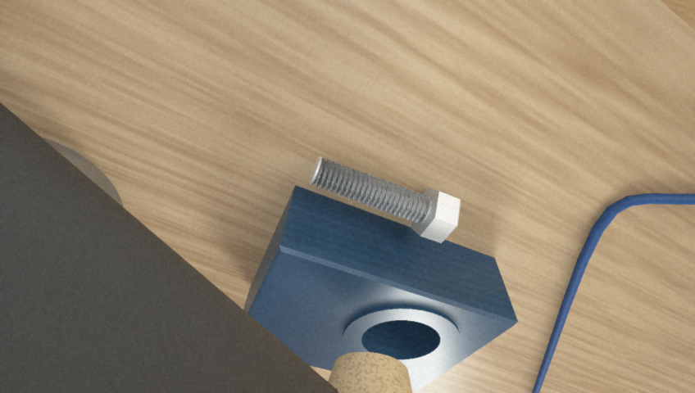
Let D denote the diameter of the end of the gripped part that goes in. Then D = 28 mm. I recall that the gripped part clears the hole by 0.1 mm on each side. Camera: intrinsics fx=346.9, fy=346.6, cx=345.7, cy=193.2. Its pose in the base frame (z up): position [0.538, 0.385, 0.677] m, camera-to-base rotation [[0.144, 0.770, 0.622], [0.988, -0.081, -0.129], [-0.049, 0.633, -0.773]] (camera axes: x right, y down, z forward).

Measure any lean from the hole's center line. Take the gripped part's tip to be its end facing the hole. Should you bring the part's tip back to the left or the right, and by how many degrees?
The left, 4°

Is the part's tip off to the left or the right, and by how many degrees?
The right, 4°

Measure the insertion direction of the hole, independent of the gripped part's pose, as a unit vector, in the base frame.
[0.00, 0.00, -1.00]

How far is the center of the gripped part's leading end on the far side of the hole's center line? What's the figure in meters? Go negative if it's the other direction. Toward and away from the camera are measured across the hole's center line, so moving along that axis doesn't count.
-0.0084

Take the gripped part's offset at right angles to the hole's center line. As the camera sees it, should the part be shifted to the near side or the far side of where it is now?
the far side

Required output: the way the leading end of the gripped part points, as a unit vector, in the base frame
[-0.02, 0.08, -1.00]

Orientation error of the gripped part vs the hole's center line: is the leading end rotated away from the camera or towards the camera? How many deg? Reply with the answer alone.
towards, 1°

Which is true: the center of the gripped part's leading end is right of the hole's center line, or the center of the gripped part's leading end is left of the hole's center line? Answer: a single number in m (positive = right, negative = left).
-0.0104

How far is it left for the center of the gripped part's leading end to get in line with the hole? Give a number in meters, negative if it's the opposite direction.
-0.0104

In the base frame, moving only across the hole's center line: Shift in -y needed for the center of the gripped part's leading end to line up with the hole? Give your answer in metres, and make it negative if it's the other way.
-0.0099
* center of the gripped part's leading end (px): (370, 369)
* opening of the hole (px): (400, 341)
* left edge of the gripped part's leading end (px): (334, 366)
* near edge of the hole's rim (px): (400, 320)
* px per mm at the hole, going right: 2.8
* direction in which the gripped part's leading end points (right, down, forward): [0.12, -0.65, 0.75]
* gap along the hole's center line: 0.0137 m
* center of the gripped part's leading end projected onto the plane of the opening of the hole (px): (370, 329)
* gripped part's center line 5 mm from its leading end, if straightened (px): (370, 385)
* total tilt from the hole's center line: 4°
